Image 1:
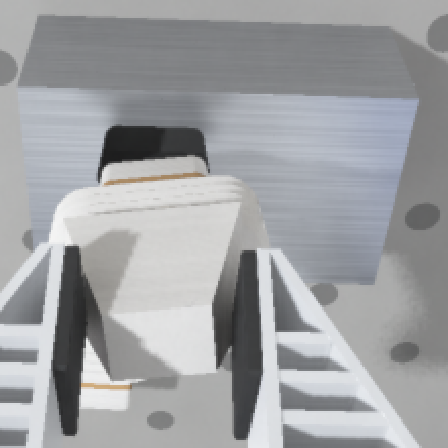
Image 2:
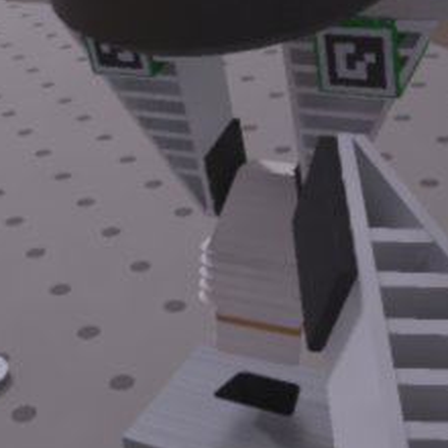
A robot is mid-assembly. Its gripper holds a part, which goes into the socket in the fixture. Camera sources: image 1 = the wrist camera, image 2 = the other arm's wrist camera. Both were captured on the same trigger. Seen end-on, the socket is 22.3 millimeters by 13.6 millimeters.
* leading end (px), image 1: (156, 192)
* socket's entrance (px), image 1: (154, 158)
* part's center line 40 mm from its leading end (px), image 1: (159, 308)
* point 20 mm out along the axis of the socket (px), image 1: (151, 221)
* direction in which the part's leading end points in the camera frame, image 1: [-0.03, -0.50, 0.86]
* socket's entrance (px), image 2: (260, 391)
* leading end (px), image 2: (262, 349)
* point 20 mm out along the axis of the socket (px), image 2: (256, 328)
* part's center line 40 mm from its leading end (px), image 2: (270, 201)
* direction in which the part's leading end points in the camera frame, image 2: [-0.01, 0.96, 0.28]
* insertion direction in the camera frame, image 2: [0.12, 0.90, 0.42]
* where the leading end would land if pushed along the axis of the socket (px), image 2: (264, 390)
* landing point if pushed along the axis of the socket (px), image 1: (157, 153)

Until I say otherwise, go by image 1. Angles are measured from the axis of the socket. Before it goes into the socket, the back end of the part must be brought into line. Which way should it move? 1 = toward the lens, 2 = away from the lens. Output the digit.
2

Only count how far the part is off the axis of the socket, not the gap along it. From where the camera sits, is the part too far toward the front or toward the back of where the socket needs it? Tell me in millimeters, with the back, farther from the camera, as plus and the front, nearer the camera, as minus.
-1 mm

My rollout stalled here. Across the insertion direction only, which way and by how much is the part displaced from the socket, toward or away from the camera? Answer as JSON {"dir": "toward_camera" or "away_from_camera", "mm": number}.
{"dir": "toward_camera", "mm": 1}

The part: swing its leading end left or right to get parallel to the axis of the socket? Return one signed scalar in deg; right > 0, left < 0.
1

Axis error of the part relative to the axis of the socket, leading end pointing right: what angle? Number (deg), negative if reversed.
-1

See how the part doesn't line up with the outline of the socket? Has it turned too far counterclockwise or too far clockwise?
counterclockwise

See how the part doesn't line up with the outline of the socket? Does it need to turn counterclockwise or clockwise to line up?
clockwise

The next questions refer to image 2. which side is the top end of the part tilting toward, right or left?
right

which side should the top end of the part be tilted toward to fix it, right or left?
left
